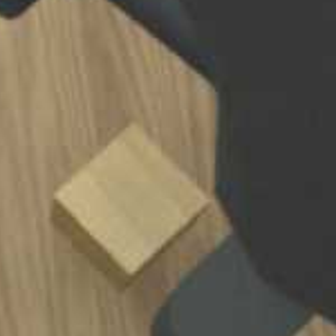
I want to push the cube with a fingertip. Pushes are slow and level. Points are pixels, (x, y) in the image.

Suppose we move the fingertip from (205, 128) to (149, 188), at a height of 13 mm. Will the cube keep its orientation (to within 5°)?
Yes.
